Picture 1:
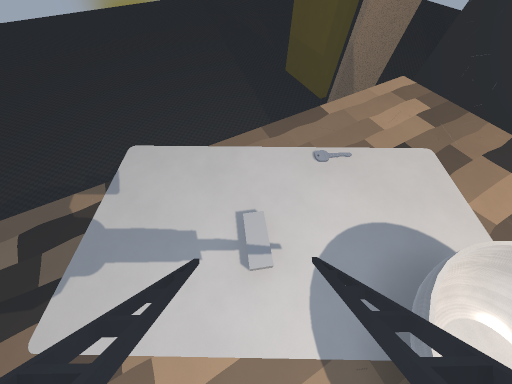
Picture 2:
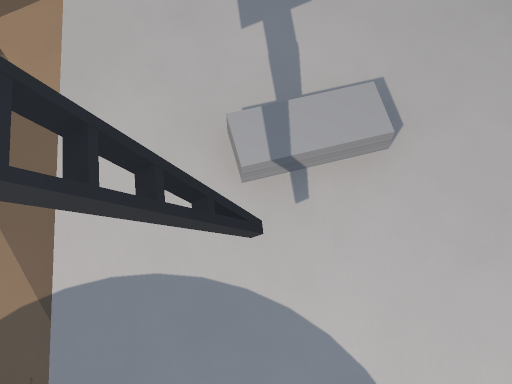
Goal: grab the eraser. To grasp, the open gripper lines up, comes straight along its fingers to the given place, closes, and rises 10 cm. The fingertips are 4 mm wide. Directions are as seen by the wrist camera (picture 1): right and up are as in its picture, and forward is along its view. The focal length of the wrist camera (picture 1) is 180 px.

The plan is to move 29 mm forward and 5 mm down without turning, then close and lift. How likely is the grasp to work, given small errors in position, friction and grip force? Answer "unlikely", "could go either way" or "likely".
likely

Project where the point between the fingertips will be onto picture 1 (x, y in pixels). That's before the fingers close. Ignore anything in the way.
(255, 254)

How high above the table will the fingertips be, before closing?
6 mm

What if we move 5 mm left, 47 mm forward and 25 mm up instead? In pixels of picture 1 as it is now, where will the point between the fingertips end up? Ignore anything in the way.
(251, 222)

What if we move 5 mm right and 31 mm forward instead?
(260, 248)

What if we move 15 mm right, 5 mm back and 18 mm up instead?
(274, 240)

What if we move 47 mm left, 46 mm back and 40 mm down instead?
(176, 356)

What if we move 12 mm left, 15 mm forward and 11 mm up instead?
(243, 242)

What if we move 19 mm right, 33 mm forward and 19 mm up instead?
(273, 230)
